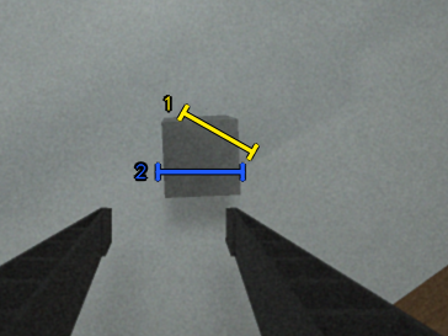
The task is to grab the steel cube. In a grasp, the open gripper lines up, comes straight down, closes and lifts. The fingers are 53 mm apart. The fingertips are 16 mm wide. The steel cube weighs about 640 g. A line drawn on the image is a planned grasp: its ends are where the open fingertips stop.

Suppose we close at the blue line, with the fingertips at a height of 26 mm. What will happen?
It's held firmly, and lifts cleanly.
